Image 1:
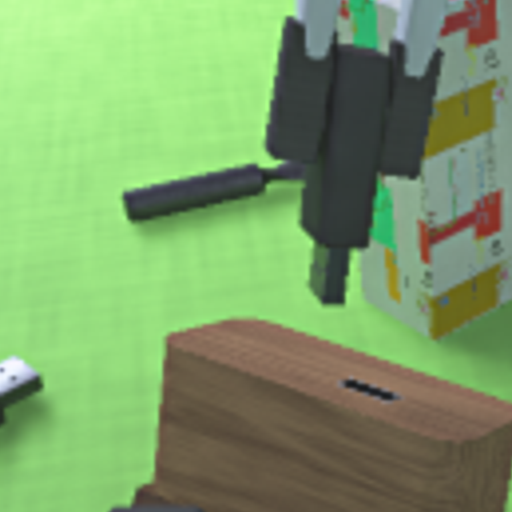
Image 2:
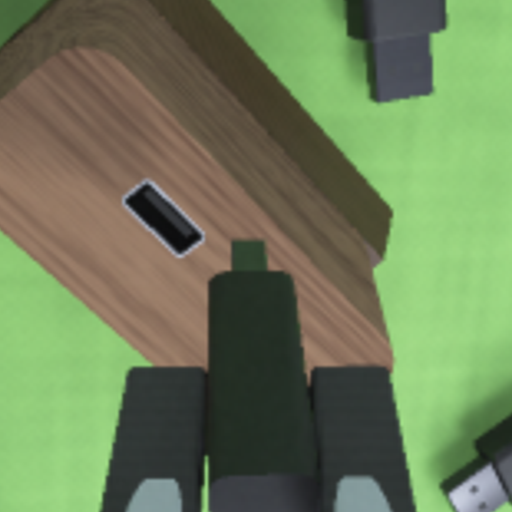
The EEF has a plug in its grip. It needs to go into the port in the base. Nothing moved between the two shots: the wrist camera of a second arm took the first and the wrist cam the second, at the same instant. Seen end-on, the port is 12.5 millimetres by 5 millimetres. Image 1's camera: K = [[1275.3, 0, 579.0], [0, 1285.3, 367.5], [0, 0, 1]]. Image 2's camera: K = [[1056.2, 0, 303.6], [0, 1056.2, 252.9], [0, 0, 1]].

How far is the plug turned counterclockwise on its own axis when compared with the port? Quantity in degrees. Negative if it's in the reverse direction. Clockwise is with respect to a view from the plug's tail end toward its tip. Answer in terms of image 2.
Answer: -40
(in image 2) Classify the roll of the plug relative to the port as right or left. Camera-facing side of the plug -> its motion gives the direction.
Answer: Right
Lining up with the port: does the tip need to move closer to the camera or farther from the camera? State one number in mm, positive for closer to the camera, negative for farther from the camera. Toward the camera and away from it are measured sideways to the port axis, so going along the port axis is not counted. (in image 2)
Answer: -2.1
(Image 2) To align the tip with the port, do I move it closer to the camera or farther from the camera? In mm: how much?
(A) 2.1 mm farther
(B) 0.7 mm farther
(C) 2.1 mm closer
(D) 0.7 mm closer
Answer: A
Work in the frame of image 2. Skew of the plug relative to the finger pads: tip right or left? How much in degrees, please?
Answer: Left, 2°
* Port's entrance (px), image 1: [369, 390]
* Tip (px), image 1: [325, 297]
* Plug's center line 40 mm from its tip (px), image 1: [351, 90]
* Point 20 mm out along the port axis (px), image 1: [382, 296]
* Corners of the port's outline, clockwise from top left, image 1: [337, 384], [351, 379], [401, 396], [388, 402]
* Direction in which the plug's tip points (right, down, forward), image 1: [-0.18, 0.94, 0.29]
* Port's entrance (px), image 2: [164, 219]
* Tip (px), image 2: [248, 277]
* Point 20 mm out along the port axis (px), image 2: [158, 291]
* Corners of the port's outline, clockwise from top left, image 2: [122, 200], [147, 180], [204, 237], [179, 256]
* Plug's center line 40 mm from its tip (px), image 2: [260, 487]
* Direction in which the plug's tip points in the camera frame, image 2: [-0.08, -0.51, 0.86]
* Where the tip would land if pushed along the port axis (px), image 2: [244, 208]
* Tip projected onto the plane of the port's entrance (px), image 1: [313, 391]
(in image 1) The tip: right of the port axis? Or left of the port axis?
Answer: Left
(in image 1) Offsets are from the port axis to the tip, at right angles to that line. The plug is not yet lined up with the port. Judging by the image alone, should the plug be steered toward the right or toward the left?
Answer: Toward the right
